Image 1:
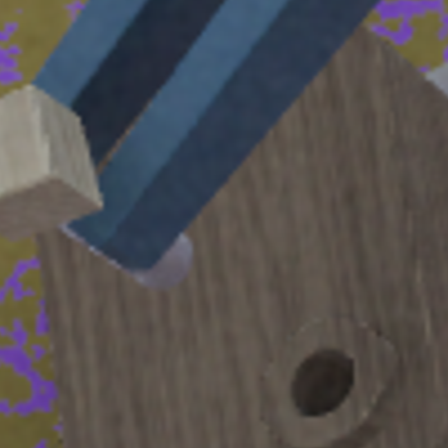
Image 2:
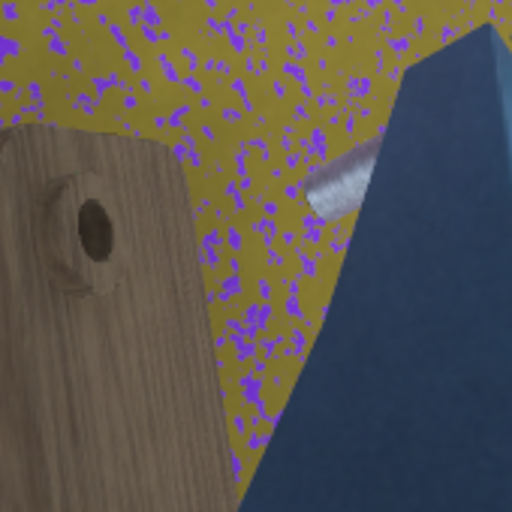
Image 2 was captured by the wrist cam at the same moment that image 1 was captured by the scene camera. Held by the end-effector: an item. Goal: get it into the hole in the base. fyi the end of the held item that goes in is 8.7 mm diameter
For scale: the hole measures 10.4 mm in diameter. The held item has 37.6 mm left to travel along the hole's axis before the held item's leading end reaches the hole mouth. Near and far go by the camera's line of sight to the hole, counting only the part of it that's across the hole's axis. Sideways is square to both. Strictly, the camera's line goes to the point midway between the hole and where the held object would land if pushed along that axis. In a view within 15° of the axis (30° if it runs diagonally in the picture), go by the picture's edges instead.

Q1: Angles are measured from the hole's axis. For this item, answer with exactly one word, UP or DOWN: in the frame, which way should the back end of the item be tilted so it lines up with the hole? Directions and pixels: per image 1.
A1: UP
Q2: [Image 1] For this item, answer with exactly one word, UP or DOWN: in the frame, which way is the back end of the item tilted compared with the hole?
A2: DOWN
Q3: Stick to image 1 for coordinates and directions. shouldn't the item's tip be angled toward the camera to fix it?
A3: yes
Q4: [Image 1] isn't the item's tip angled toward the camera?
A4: no
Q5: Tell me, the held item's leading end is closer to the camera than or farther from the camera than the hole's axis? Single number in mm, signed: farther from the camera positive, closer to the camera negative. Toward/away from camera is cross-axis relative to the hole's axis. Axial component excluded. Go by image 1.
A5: 2.2
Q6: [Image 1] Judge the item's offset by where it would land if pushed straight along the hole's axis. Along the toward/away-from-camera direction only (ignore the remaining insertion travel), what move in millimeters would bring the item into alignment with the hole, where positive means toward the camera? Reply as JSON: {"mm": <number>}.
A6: {"mm": 2.2}
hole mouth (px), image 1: [320, 381]
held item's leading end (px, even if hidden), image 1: [164, 259]
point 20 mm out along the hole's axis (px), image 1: [243, 321]
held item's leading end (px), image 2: [317, 199]
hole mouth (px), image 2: [97, 231]
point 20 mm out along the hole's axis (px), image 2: [210, 208]
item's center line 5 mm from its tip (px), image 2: [342, 185]
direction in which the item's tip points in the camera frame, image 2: [-0.85, 0.45, 0.26]
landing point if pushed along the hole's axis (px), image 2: [103, 241]
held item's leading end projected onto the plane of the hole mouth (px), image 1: [312, 373]
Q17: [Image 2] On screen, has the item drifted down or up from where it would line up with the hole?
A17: Down
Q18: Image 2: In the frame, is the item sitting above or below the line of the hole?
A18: Below
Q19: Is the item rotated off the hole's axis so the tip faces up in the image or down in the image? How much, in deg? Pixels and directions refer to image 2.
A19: down, 16 deg
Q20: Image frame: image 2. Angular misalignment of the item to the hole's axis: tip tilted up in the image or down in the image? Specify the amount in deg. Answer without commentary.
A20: down, 16 deg
